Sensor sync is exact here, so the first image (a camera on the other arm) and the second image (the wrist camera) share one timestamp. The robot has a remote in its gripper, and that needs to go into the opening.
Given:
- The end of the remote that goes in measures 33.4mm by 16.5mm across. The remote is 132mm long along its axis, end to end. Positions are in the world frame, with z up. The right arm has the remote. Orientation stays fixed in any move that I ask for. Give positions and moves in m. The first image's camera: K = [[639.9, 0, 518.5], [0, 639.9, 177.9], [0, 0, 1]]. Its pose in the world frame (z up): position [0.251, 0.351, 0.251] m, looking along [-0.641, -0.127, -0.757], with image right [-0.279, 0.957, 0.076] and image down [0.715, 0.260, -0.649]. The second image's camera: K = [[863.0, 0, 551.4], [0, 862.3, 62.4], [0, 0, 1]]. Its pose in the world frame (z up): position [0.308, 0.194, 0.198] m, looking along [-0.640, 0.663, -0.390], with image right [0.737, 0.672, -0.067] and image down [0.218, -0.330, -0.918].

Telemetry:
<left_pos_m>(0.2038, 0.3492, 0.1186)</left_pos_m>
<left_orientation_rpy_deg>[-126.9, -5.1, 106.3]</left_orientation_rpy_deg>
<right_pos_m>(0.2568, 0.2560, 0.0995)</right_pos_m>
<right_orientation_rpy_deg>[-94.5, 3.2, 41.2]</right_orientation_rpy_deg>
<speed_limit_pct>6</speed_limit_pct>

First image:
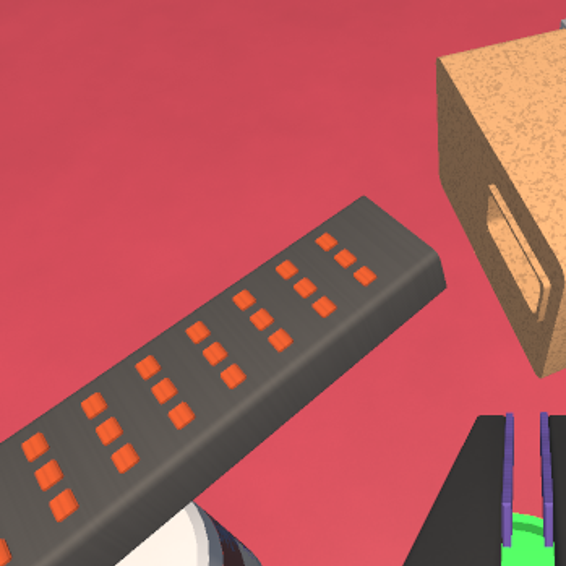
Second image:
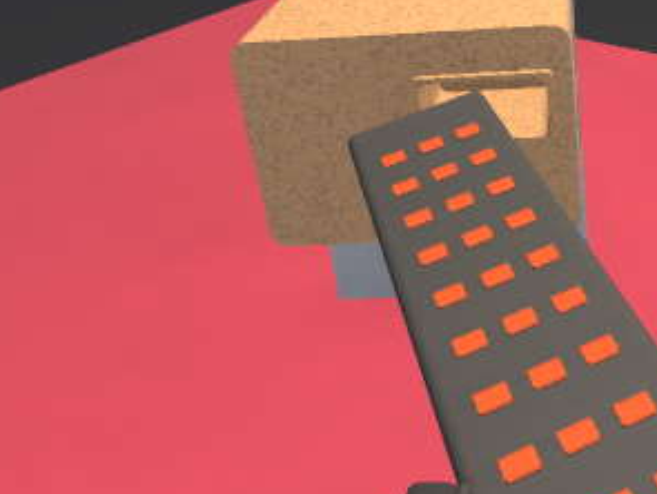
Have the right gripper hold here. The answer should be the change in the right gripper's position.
(0.0000, 0.0000, 0.0000)

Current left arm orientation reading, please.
[-126.9, -5.1, 106.3]
